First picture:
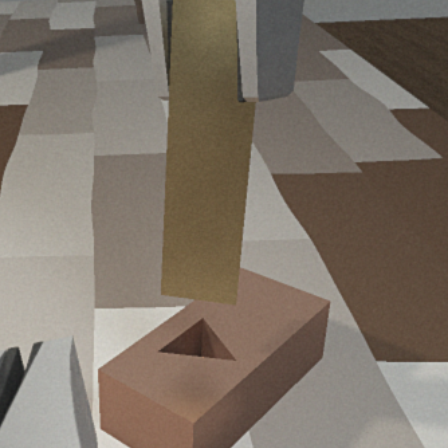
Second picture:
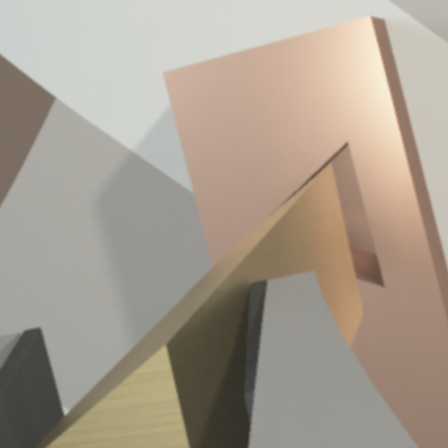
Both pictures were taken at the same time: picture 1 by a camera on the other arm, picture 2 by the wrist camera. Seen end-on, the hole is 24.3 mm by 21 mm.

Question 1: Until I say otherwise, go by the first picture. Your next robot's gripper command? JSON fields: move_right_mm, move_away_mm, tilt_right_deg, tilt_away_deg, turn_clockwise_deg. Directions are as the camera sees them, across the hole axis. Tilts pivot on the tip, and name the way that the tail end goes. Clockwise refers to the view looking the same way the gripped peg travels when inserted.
{"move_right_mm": 0.0, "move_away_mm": 0.0, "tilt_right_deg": -2, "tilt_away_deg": -2, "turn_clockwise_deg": -3}
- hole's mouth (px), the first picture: [198, 342]
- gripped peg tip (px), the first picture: [200, 289]
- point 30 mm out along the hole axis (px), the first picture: [202, 260]
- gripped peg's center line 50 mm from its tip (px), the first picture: [212, 130]
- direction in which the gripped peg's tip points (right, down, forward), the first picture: [0.02, 0.90, 0.44]
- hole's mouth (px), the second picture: [324, 223]
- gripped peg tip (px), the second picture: [304, 245]
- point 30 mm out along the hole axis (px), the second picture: [291, 258]
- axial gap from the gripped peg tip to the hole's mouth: 20 mm
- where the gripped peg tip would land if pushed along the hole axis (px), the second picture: [324, 223]
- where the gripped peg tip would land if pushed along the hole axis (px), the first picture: [198, 342]

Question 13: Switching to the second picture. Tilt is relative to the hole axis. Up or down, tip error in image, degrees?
Up 2°

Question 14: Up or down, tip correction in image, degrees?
Down 2°
